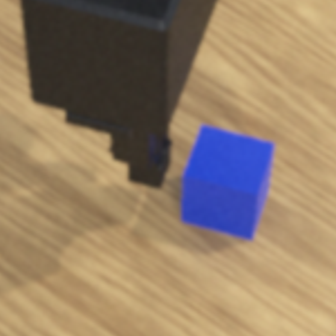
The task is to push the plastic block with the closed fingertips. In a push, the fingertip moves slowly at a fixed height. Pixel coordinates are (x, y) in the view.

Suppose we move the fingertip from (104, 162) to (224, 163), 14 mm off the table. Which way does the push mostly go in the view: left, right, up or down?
right

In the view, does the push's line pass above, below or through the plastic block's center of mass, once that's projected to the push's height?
Above it

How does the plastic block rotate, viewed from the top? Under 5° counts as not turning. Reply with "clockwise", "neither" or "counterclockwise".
clockwise
